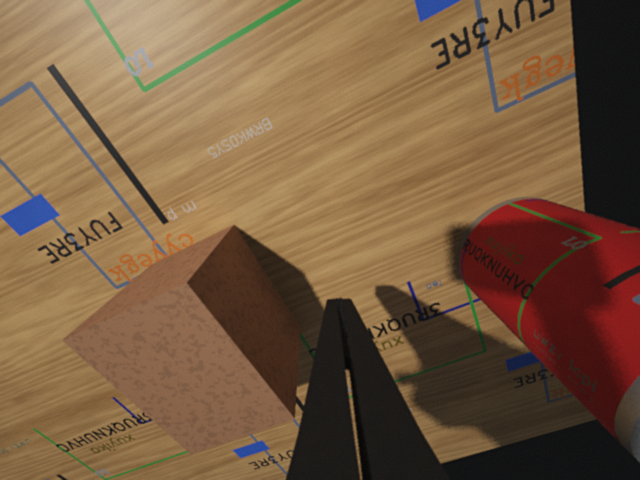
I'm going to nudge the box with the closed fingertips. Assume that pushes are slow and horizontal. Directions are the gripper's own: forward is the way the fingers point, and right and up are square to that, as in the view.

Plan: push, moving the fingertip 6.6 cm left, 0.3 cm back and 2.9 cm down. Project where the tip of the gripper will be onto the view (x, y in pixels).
(212, 352)

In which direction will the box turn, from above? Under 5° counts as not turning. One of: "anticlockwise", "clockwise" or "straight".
straight
